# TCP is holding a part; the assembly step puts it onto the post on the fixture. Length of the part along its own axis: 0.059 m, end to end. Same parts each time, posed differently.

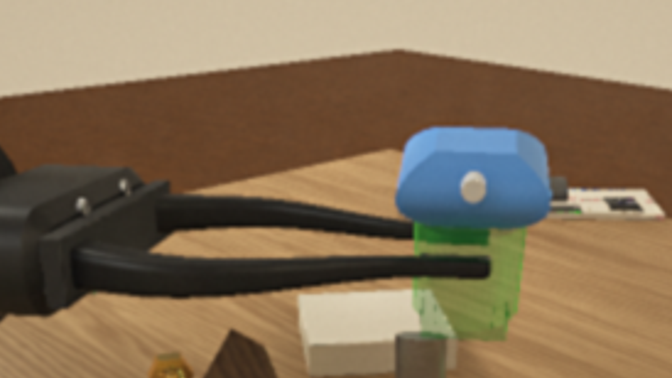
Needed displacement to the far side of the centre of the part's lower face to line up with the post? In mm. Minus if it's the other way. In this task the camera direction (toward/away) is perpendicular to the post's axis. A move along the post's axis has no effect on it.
-1
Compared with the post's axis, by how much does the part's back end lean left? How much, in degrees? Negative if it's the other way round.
0
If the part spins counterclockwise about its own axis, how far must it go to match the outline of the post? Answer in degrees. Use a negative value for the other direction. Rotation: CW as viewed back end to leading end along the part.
1
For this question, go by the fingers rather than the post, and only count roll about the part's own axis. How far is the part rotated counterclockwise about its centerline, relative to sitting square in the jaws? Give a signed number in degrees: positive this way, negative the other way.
0
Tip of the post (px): (421, 335)
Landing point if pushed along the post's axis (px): (462, 335)

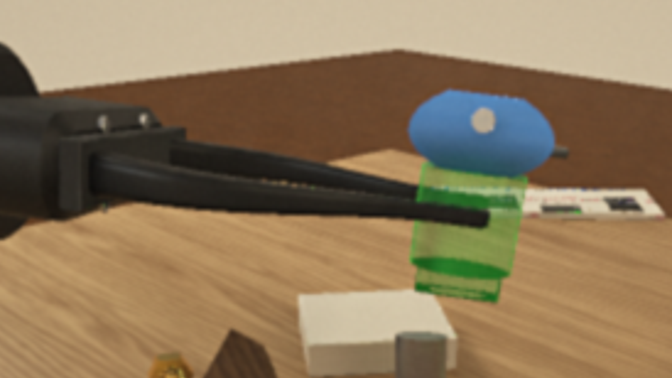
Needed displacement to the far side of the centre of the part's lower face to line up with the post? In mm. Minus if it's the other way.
-11
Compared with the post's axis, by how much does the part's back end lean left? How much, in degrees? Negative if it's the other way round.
-6
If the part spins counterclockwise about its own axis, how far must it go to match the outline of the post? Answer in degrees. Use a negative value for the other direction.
1
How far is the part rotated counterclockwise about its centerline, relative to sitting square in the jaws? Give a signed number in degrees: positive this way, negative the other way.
1
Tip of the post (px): (421, 335)
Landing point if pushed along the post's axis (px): (454, 322)

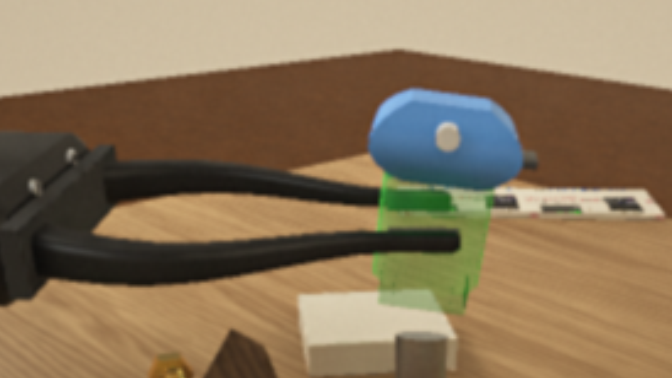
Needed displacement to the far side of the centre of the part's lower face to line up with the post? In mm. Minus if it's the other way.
0
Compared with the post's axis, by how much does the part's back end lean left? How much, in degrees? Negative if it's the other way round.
-6
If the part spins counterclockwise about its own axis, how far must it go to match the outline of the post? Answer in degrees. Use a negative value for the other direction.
-1
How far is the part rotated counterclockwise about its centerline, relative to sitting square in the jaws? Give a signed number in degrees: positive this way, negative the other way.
-3
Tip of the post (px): (421, 335)
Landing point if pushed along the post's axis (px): (420, 335)

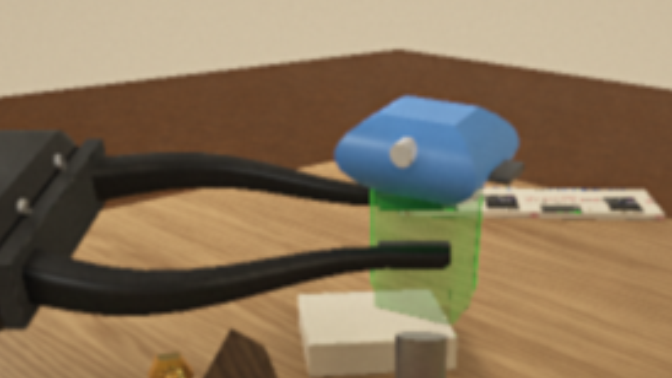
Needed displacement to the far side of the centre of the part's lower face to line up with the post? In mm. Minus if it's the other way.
0
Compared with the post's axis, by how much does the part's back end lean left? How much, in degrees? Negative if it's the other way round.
0
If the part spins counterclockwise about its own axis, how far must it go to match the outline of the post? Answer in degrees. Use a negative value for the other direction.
22
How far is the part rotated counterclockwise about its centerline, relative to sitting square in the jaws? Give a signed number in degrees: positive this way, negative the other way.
-26
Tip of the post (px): (421, 335)
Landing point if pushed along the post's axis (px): (421, 335)

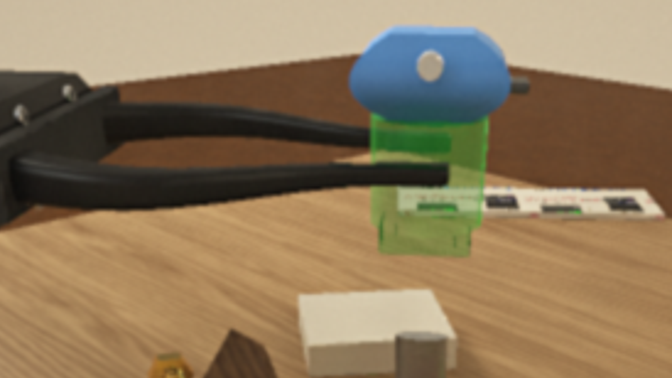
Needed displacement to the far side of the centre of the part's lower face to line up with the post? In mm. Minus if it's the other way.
0
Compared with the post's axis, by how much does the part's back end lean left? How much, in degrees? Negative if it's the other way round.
0
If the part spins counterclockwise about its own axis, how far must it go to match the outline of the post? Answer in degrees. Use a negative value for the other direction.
0
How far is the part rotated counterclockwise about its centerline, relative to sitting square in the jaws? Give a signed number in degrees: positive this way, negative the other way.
0
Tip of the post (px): (421, 335)
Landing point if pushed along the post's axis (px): (421, 335)

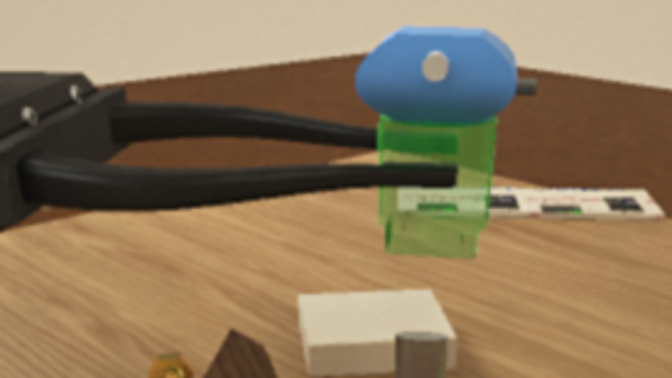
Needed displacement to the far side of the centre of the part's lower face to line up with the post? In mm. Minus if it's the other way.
0
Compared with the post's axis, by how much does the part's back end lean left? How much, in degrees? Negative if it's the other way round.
0
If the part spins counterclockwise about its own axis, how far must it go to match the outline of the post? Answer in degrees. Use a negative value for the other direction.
3
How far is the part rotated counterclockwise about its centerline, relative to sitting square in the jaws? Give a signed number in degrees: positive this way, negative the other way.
-3
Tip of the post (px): (421, 335)
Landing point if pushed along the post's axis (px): (428, 335)
